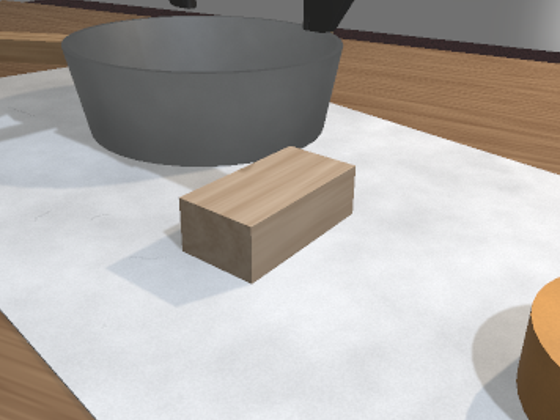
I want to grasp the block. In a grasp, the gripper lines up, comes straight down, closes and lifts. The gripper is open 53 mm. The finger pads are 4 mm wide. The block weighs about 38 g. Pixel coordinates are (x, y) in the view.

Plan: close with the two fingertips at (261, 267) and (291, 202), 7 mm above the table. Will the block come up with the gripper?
No
